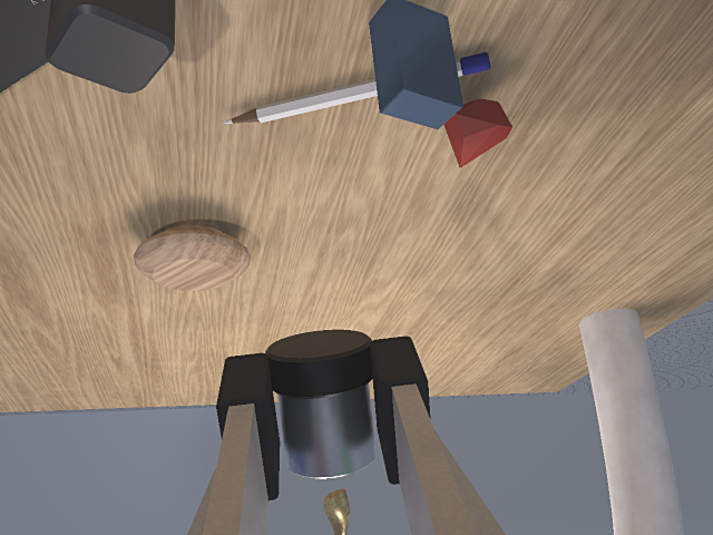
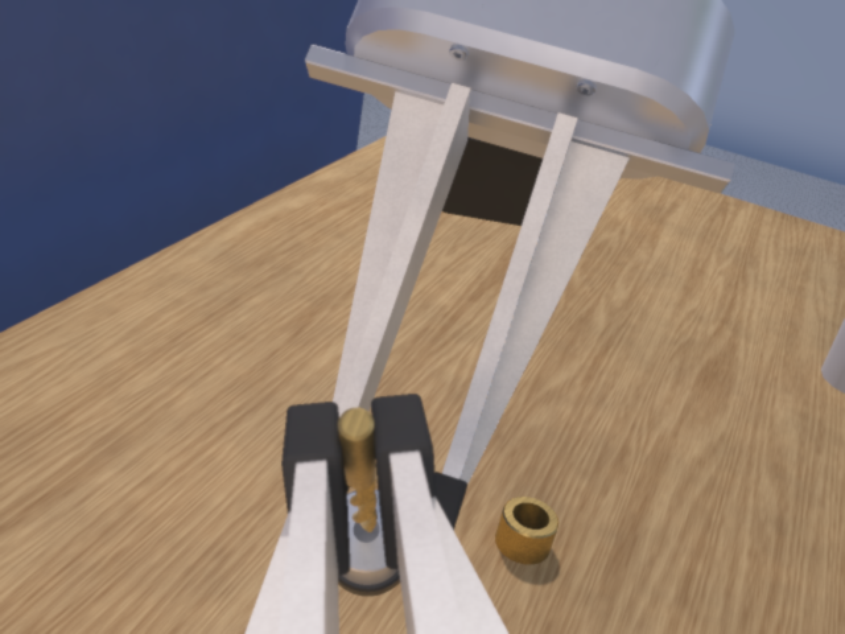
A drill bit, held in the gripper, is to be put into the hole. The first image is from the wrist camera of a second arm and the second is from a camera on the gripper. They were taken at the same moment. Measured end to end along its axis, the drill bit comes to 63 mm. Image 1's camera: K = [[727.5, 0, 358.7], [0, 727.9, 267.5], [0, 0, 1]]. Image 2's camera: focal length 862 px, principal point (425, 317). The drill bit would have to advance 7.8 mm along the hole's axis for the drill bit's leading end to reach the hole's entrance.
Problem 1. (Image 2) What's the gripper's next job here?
It's lined up and straight, so push it straight in.
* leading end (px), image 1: (335, 493)
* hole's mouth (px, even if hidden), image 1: (331, 458)
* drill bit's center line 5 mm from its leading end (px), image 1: (337, 516)
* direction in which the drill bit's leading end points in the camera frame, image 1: [-0.10, -0.98, -0.16]
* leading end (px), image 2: (365, 521)
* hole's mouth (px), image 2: (366, 529)
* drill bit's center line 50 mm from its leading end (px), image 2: (358, 449)
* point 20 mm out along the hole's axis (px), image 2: (363, 507)
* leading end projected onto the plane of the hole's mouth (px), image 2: (366, 529)
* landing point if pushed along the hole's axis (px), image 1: (331, 458)
